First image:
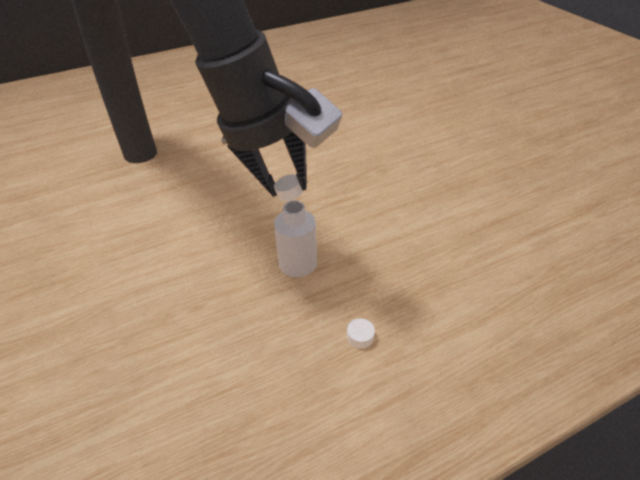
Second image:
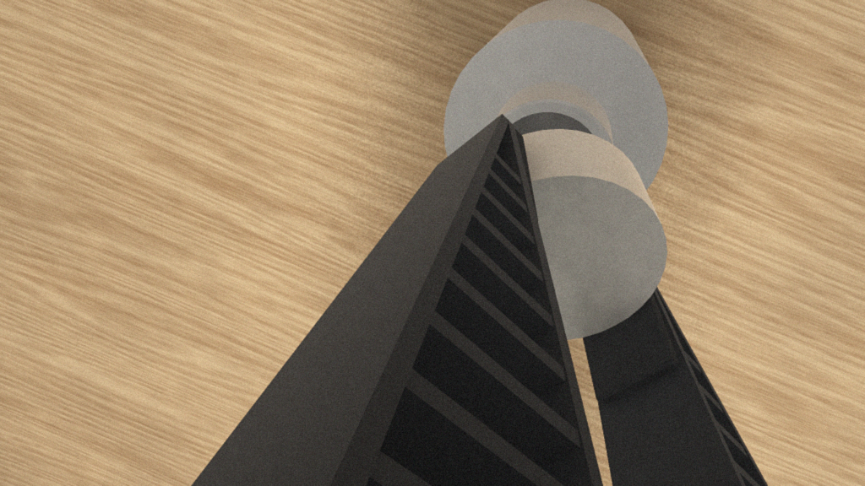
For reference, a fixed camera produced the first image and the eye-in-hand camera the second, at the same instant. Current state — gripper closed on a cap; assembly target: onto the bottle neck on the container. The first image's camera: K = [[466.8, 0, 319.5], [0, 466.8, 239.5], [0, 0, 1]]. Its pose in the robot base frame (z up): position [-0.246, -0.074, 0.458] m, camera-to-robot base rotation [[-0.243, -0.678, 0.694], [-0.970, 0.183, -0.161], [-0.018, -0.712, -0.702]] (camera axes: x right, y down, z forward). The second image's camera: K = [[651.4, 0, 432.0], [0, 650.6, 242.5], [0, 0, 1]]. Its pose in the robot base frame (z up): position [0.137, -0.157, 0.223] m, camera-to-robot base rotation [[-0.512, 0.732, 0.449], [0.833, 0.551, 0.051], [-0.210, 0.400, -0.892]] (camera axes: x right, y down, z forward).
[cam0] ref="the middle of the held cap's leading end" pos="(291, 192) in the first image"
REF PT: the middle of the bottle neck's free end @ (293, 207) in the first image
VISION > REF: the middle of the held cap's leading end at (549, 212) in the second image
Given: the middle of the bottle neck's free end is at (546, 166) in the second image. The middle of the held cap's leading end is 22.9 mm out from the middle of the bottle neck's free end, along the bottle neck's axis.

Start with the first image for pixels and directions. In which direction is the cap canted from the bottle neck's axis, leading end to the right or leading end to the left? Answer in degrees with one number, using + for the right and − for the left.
+15

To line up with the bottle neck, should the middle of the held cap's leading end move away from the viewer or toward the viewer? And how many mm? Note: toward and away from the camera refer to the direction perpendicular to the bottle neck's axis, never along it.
1 mm away

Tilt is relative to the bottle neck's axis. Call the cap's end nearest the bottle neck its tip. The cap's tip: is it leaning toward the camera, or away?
toward

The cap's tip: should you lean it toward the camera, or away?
away
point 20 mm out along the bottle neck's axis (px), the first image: (292, 194)
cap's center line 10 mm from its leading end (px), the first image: (288, 185)
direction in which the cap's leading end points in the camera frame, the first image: [0.28, 0.69, 0.66]
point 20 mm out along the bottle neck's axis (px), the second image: (539, 201)
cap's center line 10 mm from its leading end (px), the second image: (556, 247)
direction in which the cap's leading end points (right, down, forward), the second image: [0.03, -0.58, 0.81]
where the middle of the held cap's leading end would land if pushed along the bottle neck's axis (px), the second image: (555, 171)
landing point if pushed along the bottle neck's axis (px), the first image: (292, 207)

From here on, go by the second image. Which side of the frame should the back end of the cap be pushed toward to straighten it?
Left

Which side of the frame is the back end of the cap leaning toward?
Right
